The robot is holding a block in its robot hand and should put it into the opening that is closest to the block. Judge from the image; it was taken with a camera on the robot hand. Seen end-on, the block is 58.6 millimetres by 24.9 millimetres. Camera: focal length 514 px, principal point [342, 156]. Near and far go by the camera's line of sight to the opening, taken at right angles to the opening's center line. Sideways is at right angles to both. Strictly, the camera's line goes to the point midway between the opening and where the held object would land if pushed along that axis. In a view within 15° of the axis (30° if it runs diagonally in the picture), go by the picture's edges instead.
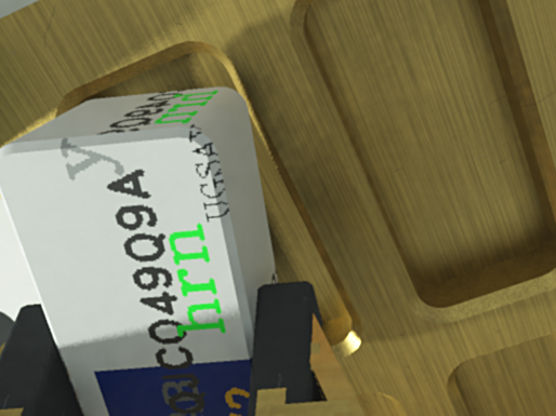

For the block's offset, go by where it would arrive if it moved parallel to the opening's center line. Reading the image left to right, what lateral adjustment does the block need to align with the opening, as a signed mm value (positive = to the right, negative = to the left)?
+1 mm

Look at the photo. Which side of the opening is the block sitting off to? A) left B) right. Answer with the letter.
A

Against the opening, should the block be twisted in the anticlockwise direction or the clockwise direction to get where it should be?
anticlockwise

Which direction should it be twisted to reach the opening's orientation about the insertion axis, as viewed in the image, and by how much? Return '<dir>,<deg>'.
counterclockwise,17

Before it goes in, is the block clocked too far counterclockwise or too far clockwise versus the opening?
clockwise

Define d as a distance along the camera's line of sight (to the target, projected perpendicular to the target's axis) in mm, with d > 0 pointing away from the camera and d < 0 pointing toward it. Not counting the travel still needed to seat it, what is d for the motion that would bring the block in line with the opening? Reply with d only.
-1

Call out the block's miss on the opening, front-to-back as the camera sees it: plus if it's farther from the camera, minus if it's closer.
+1 mm
